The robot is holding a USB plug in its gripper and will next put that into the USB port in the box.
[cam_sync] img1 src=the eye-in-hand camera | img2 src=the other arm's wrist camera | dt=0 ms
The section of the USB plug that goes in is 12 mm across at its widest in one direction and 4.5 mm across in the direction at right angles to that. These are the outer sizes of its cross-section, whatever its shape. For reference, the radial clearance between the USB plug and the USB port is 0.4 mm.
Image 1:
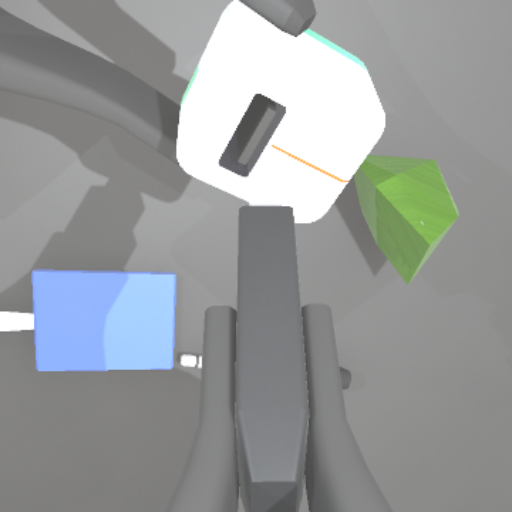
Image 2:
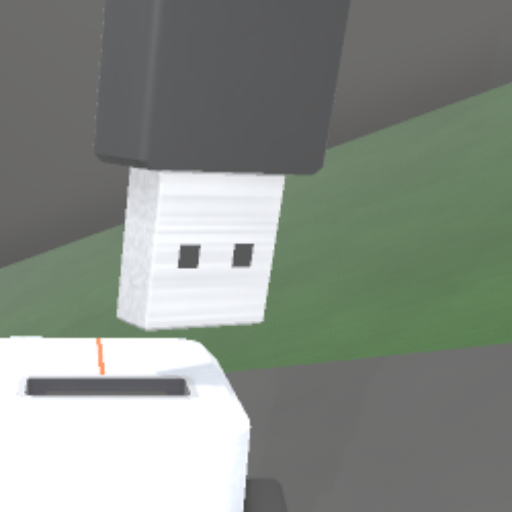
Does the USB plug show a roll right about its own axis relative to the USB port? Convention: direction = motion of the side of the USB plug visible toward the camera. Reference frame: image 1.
no

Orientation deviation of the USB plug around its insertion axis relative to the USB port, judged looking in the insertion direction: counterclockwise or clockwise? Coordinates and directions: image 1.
counterclockwise

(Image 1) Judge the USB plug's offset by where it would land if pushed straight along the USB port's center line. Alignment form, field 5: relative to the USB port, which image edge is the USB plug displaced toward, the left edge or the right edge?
Right edge

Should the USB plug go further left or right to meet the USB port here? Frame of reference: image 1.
left

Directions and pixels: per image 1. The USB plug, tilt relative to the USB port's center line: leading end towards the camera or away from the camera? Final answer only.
towards

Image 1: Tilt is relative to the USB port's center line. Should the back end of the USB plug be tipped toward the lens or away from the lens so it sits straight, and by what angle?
Toward the lens, 3°

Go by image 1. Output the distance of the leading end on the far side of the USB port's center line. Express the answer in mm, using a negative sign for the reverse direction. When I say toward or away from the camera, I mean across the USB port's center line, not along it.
9

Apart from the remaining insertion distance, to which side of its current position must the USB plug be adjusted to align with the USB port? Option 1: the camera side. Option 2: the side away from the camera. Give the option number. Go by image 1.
1
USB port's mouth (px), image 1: (251,137)
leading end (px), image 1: (264,204)
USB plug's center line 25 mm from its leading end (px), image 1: (267,321)
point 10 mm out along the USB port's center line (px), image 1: (253,171)
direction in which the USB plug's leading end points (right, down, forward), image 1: [-0.02, -0.75, 0.67]
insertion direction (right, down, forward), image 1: [-0.05, -0.70, 0.71]
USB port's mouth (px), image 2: (106,386)
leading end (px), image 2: (190,321)
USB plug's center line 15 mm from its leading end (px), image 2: (214,126)
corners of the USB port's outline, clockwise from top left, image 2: (27,377), (184,377), (191,397), (24,396)
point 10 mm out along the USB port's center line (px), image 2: (109,257)
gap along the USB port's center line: 4 mm
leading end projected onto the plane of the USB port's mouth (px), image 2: (187,366)
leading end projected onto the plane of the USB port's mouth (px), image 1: (263,191)
